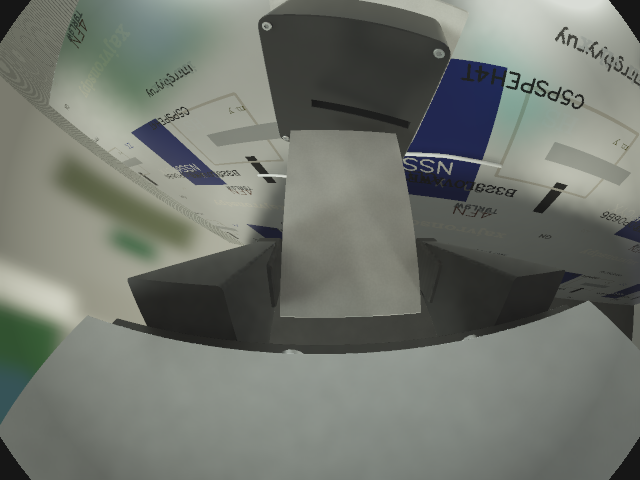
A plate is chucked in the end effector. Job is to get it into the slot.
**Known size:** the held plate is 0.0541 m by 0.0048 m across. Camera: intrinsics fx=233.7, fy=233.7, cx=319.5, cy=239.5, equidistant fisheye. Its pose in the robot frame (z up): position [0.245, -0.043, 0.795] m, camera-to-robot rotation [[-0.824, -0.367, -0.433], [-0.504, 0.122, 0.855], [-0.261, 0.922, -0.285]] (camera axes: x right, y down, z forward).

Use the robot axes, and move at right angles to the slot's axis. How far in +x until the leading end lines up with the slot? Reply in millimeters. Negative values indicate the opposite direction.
-3.2
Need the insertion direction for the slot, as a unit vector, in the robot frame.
[0.00, 0.00, -1.00]
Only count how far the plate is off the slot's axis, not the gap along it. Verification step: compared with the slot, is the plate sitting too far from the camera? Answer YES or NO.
YES
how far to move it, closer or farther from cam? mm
closer, 3.6 mm
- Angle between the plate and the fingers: 50°
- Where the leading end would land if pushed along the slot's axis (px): (349, 114)
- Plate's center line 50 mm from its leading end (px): (349, 223)
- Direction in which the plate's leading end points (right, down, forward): [0.00, -0.95, 0.30]
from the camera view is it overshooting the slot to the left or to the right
to the left
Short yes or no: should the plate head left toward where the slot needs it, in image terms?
No
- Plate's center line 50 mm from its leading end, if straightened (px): (318, 219)
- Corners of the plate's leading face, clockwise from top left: (290, 130), (395, 133), (393, 139), (291, 136)
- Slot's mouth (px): (360, 112)
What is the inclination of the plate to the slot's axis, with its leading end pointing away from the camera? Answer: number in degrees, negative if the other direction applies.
1
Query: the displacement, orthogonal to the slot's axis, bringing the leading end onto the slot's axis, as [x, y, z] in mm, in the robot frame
[-3.2, -5.6, 0.0]
